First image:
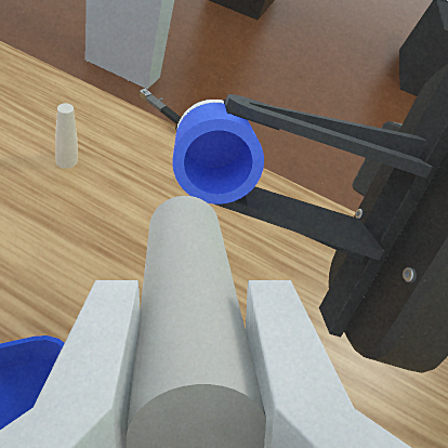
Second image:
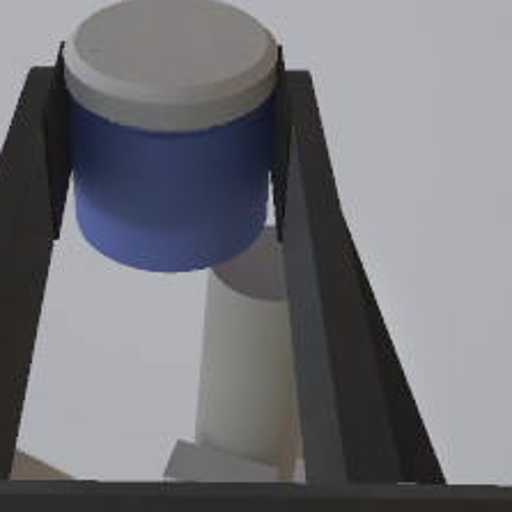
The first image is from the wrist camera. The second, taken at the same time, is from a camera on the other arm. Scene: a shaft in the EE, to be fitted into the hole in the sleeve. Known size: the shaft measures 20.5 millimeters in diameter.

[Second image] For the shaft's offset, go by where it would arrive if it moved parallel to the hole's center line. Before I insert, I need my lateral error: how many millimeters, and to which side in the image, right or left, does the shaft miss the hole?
16.2 mm, right
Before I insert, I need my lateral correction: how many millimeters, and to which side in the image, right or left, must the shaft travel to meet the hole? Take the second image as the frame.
16.2 mm, left
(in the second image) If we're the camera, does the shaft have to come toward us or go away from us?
toward us
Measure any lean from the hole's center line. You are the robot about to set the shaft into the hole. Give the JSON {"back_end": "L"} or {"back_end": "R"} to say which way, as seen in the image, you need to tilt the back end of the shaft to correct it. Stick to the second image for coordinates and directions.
{"back_end": "R"}
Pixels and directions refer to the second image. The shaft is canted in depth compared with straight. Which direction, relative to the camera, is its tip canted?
Away from the camera
